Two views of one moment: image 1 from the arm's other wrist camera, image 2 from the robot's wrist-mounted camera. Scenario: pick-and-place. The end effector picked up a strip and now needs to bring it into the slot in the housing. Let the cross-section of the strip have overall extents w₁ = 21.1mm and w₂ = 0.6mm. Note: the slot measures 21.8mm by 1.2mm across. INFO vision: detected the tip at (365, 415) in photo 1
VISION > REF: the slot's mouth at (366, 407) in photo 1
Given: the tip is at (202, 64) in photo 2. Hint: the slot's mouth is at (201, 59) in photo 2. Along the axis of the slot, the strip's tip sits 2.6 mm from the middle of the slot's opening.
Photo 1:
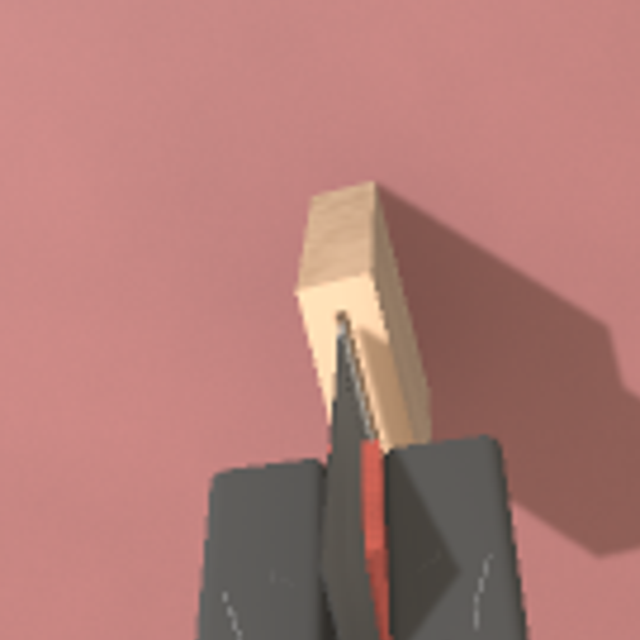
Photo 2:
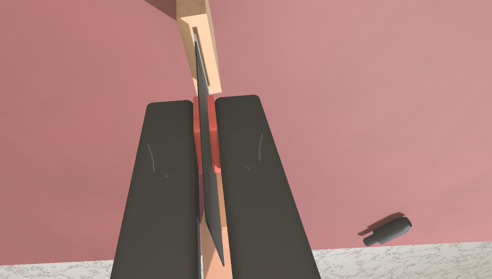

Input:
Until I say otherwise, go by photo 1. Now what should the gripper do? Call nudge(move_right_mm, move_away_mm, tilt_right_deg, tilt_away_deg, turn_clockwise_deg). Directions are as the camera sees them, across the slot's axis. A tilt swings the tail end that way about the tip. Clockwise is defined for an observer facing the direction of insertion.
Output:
nudge(0.1, 0.0, 0, 0, 0)
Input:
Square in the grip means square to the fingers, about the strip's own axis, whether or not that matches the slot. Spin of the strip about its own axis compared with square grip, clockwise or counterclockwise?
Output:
counterclockwise
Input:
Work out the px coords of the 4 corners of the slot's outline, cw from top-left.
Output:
(336, 314), (347, 312), (395, 499), (385, 502)
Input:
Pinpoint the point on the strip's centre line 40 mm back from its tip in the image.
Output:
(358, 582)
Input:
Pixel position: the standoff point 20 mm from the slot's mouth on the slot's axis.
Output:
(363, 480)
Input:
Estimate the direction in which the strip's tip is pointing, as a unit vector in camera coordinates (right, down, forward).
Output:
[0.02, -0.08, 1.00]
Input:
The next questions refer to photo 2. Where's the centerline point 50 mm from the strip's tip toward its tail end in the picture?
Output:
(213, 207)
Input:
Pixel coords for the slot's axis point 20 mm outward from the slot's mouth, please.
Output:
(204, 102)
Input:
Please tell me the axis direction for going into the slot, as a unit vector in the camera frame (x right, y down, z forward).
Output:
[-0.13, -0.74, 0.66]
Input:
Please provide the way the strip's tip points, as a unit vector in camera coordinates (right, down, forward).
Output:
[-0.13, -0.74, 0.66]
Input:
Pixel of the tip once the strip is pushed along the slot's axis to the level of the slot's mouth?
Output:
(201, 59)
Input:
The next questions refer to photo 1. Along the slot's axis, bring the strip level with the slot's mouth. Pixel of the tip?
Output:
(365, 407)
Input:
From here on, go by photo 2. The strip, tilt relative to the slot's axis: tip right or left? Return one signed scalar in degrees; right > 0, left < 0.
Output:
0
